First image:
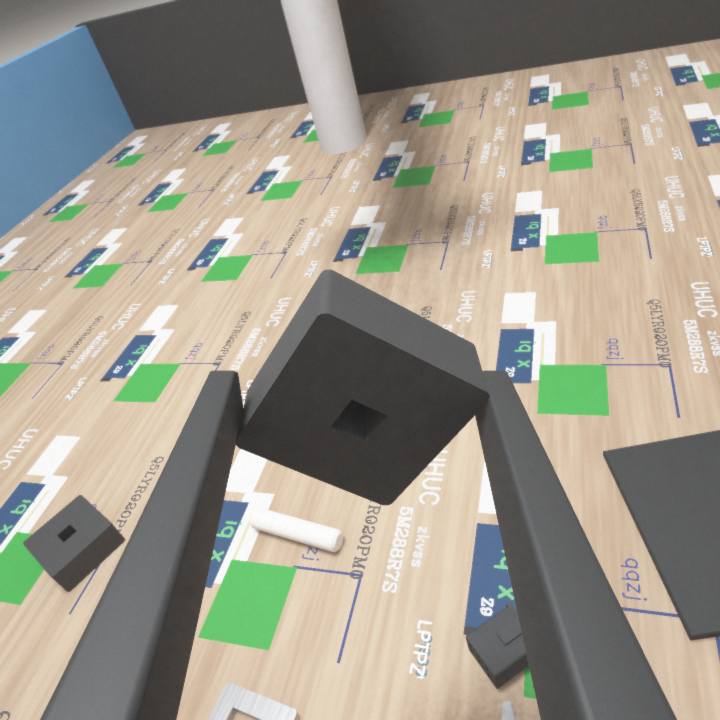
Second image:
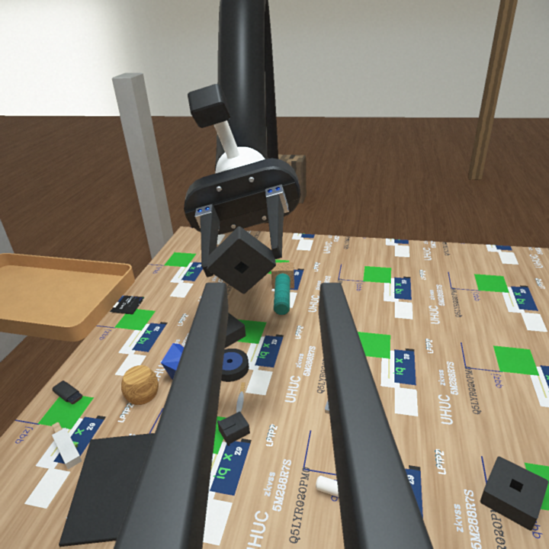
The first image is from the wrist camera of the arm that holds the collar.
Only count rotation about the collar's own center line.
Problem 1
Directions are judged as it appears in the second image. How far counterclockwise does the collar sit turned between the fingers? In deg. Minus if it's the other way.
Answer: 31
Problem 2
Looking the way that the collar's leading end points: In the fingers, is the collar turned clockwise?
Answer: yes
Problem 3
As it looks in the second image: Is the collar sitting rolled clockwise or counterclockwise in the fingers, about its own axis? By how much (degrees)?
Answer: 31 degrees counterclockwise
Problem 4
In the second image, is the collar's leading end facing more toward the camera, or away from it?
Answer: toward
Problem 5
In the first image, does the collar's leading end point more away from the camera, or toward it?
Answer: away
